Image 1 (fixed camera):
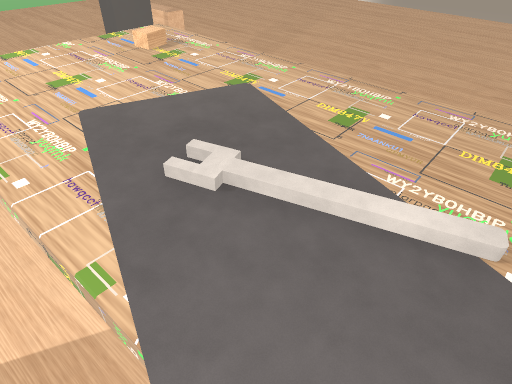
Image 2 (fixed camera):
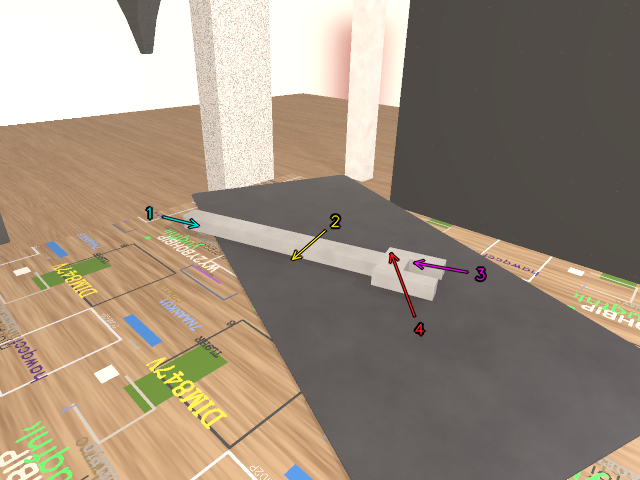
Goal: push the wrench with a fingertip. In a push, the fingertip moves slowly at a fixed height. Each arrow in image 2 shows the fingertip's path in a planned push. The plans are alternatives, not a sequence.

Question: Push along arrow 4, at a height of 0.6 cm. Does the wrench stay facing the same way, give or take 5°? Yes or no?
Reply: No

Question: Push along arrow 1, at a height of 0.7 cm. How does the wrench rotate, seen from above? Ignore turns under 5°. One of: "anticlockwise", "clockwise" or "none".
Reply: none

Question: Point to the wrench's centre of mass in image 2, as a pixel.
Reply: (309, 247)

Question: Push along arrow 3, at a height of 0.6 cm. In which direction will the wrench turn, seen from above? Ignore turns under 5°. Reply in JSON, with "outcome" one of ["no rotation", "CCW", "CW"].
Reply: {"outcome": "no rotation"}
